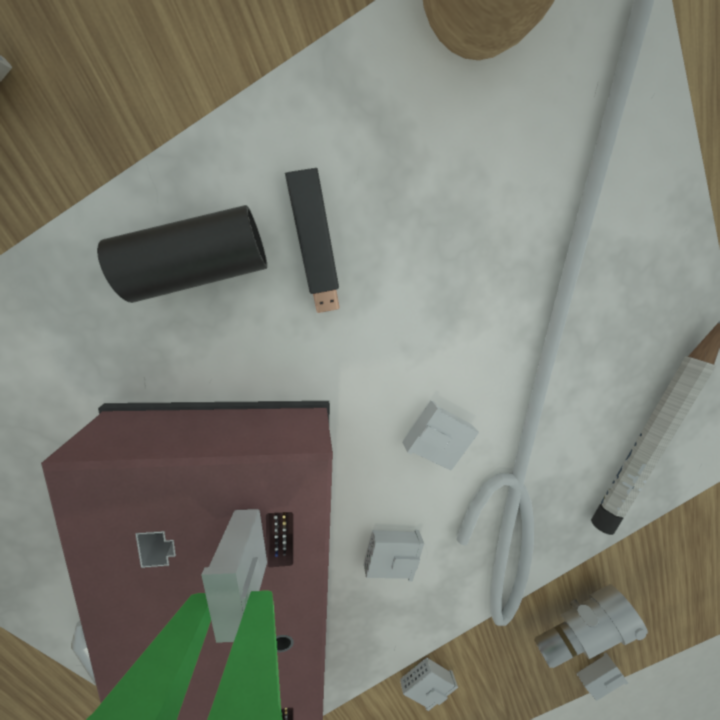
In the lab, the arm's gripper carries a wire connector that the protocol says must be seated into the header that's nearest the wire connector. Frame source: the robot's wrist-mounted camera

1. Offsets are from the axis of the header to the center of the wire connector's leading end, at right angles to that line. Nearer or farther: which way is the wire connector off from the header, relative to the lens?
Nearer
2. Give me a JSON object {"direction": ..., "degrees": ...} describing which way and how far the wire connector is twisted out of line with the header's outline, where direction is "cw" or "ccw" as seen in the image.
{"direction": "ccw", "degrees": 5}
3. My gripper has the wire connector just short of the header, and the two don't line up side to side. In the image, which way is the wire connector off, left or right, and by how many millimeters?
Left, 8.7 mm
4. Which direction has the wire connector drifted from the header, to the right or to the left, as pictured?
It has drifted to the left.
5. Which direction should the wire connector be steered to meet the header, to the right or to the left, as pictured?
It should be steered to the right.
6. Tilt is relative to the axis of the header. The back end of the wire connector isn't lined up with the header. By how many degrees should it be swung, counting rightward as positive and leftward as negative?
+8°
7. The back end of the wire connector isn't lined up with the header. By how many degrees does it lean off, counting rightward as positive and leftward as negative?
-8°
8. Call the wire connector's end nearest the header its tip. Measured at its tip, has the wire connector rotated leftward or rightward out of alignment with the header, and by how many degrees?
Rightward, 8°
